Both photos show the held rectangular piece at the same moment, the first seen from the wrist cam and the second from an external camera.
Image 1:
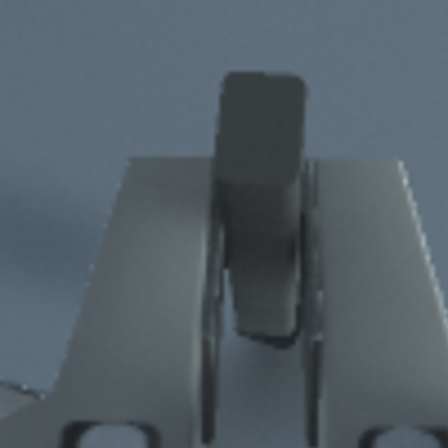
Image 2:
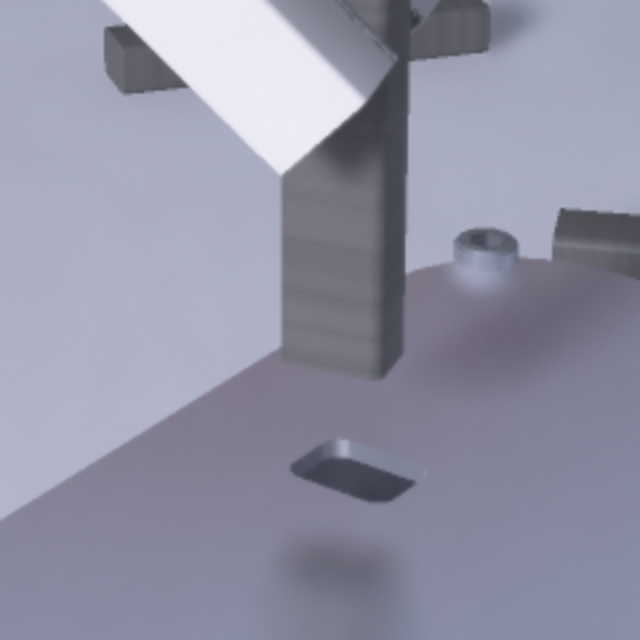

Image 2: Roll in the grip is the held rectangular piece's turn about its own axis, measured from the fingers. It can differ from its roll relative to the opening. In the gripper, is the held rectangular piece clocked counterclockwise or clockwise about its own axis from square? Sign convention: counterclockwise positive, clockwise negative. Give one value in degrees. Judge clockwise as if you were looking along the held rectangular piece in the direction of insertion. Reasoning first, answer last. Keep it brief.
Across its tip, its midline runs from (291, 346) to (393, 365)
Square in the fingers, that would run from (289, 348) to (395, 364)
So it's rolled about 4° clockwise
=> -4
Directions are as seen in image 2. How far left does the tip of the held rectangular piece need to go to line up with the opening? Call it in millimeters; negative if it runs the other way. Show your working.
Tip at (342, 356), opening at (358, 470)
Gap along the axis ≈ 11.1 mm
Pushed straight in, it lands at (340, 463)
Its miss has a component of 17.9 px left
Scale that way ≈ 10.9 px/mm
Offset = 17.9 / 10.9 = 1.6 mm
=> -1.6
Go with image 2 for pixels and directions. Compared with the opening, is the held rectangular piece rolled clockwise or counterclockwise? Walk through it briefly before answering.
Across its tip, its midline runs from (291, 346) to (393, 365)
Matched to the opening, that would run from (297, 341) to (387, 371)
So it's rolled about 14° counterclockwise
=> Counterclockwise
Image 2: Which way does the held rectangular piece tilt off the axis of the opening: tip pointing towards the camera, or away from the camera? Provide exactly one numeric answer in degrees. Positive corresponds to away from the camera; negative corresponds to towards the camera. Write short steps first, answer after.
If it were straight, the held rectangular piece would be seen about 63° from end-on
It's seen about 62° from end-on
Its top leans 63 - 62 = 1° towards the camera, so its tip points away from the camera
=> 1
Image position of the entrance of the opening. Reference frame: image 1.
(275, 302)
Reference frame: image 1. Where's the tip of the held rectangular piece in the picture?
(267, 294)
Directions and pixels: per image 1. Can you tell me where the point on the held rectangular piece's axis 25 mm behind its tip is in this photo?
(264, 232)
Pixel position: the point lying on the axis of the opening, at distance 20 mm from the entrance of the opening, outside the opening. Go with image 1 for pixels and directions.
(273, 257)
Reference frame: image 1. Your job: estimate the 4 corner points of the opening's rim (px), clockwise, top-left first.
(259, 251), (321, 272), (292, 353), (229, 332)
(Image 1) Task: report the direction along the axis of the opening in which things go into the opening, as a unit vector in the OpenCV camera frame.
[0.04, 0.31, 0.95]
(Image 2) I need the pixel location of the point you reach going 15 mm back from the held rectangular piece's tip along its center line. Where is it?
(344, 205)
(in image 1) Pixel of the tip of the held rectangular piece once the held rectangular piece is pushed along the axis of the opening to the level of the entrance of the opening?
(269, 316)
